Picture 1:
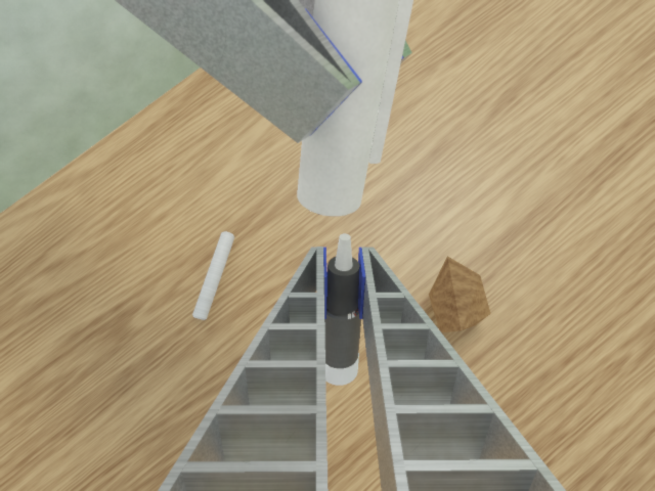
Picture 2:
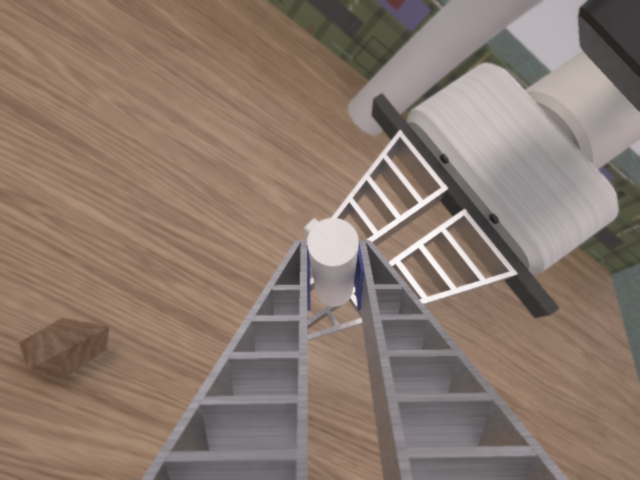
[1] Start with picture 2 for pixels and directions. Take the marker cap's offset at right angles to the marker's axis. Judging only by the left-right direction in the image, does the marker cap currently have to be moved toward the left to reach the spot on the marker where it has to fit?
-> Yes
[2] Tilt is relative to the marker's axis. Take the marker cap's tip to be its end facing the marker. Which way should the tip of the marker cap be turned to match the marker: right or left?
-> Left
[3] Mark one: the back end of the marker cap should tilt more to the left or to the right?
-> right
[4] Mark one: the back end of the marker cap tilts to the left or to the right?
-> left
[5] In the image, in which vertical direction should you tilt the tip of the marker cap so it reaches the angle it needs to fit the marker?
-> Up
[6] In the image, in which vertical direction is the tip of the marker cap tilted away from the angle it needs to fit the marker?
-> Down
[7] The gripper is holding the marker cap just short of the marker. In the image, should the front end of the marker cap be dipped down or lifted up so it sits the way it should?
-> up
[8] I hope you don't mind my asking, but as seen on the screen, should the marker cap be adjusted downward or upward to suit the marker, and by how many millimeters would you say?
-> Downward, 6 mm
